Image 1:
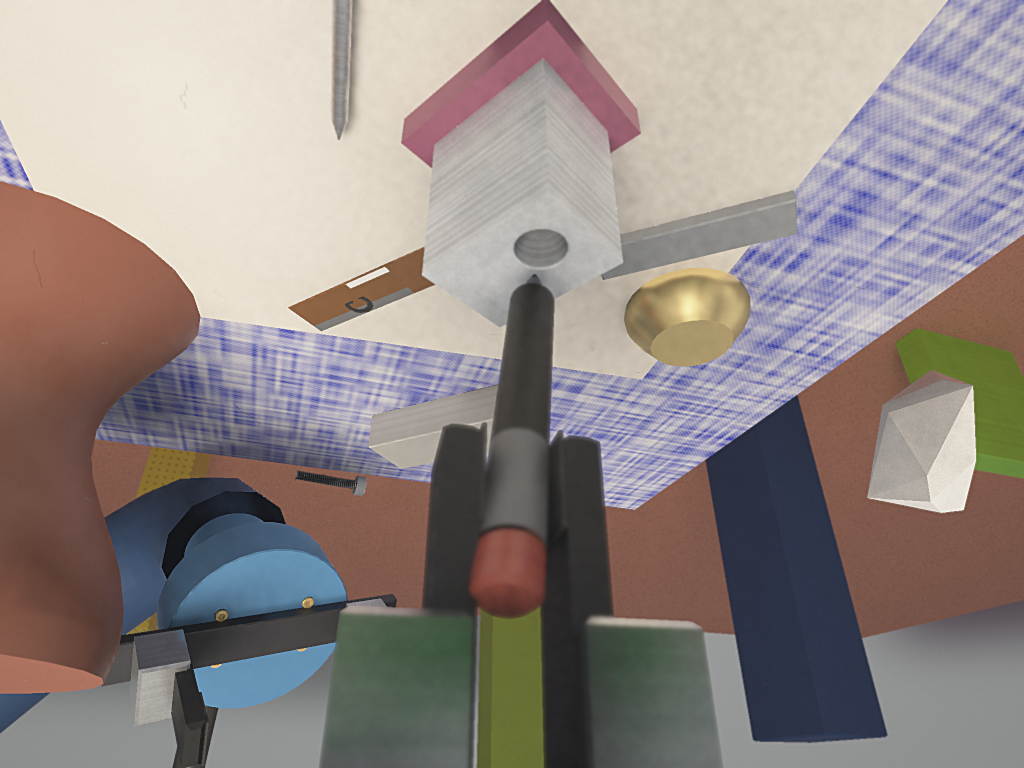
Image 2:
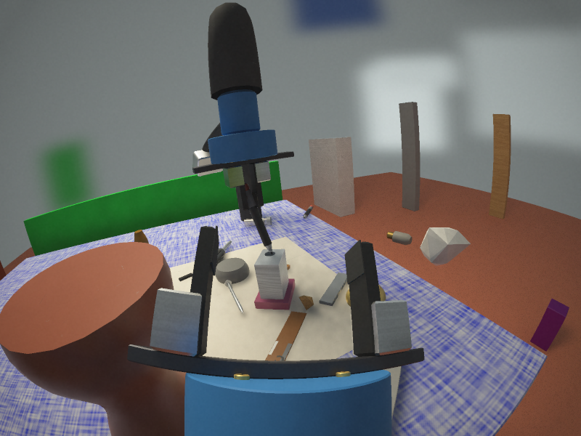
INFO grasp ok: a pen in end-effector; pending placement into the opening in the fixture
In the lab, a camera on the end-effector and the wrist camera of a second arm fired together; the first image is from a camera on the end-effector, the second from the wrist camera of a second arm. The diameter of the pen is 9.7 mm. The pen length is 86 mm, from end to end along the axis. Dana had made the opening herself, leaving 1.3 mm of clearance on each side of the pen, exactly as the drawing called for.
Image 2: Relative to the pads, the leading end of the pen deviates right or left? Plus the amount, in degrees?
Right, 8 degrees
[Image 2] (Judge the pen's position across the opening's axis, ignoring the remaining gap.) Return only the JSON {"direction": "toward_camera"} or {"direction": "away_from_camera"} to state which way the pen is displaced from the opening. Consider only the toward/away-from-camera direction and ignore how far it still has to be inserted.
{"direction": "toward_camera"}
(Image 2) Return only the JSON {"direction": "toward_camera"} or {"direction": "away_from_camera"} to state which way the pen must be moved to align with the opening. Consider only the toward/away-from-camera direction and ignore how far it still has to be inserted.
{"direction": "away_from_camera"}
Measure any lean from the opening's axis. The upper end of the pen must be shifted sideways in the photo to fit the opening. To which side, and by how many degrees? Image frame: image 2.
Right, 14°
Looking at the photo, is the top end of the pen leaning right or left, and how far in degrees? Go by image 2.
Left, 14°
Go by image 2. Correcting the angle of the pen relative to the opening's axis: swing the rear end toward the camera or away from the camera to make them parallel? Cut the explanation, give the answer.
Toward
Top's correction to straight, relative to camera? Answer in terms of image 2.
15° toward the camera.
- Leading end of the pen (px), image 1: (534, 275)
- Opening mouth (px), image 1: (540, 250)
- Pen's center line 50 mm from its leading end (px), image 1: (522, 417)
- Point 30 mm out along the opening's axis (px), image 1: (544, 362)
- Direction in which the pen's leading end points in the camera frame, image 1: [0.07, -0.61, 0.79]
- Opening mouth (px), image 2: (269, 253)
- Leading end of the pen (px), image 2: (272, 254)
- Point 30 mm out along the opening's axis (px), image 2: (266, 229)
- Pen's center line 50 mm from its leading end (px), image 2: (255, 213)
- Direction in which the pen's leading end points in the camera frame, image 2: [0.37, 0.92, 0.07]
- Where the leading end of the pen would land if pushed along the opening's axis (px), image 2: (272, 255)
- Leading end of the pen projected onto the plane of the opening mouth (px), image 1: (534, 269)
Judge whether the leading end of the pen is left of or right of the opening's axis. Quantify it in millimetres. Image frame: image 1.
Left, 1.6 mm
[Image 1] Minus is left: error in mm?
-1.6 mm
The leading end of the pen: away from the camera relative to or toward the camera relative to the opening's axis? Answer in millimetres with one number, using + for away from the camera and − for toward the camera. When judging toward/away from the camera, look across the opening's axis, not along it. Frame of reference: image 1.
6.5
